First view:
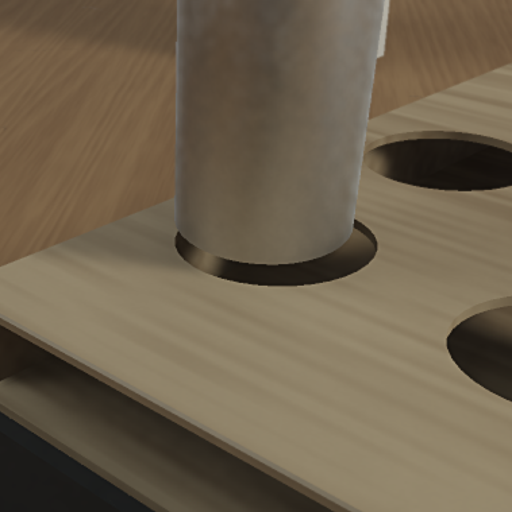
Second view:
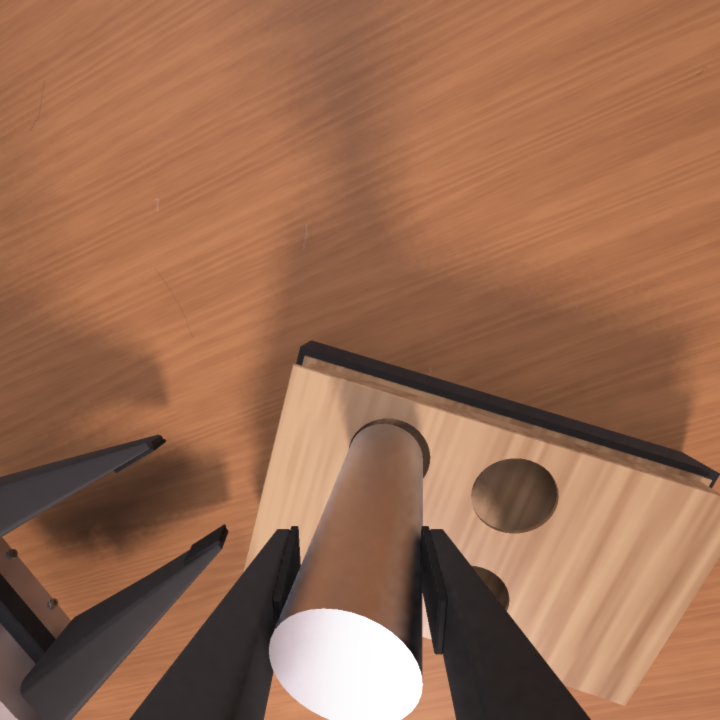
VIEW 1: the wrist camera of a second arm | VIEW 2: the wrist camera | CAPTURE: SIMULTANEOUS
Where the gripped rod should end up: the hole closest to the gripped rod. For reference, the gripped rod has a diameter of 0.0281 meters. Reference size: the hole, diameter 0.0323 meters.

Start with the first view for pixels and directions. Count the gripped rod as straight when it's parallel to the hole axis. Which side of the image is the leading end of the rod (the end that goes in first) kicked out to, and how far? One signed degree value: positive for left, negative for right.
2°
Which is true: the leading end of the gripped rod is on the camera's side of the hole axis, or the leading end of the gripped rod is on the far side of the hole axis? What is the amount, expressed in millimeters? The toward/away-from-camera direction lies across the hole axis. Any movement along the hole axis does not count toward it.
Camera's side, 0.4 mm
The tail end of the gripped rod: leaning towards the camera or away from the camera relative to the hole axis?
Towards
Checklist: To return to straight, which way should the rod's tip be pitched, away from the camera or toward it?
The tip should be pitched 5° toward the camera.
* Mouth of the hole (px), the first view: [275, 240]
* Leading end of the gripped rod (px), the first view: [263, 218]
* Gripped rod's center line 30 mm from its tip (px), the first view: [277, 25]
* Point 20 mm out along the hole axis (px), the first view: [281, 117]
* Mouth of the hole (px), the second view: [388, 457]
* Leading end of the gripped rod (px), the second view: [385, 457]
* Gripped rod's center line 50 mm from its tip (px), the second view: [362, 569]
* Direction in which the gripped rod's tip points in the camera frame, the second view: [0.18, -0.26, 0.95]
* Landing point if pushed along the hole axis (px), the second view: [385, 452]
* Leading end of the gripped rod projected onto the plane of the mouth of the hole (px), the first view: [262, 241]
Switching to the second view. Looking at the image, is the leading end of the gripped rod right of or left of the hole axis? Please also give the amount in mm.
Left, 1.3 mm
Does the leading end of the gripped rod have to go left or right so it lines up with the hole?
Right
